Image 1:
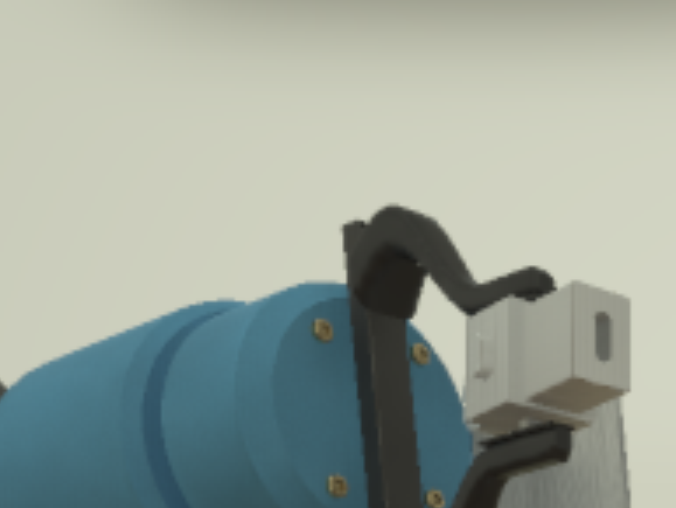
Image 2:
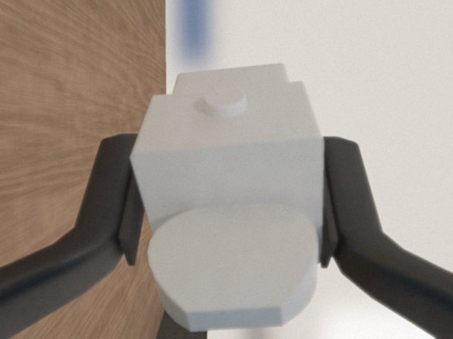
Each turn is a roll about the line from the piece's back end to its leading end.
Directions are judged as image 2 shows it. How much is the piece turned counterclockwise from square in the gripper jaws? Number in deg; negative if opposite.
7
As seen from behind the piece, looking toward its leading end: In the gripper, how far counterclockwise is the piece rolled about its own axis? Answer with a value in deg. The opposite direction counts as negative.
7
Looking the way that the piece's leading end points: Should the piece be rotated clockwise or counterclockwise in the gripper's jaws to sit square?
Clockwise
